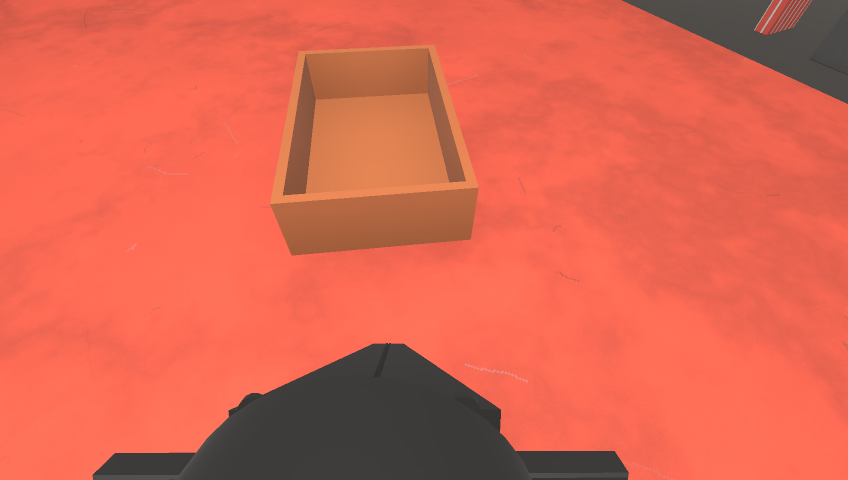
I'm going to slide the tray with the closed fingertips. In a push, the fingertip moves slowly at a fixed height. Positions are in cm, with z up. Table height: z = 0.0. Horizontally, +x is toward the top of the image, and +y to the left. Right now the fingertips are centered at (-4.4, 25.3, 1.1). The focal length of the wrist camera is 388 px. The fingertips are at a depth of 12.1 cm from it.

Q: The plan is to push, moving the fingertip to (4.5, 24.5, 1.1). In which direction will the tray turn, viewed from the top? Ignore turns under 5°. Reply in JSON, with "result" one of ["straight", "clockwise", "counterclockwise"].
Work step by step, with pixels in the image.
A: The push goes from (388, 359) to (418, 173).
In the image, it goes mostly up.
The center of mass is at (374, 141).
The push's line passes right of the center of mass.
Pushing up, right of the center of mass, turns it counterclockwise.
Answer: {"result": "counterclockwise"}

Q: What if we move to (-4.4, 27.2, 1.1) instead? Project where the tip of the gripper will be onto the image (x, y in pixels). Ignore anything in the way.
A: (328, 359)
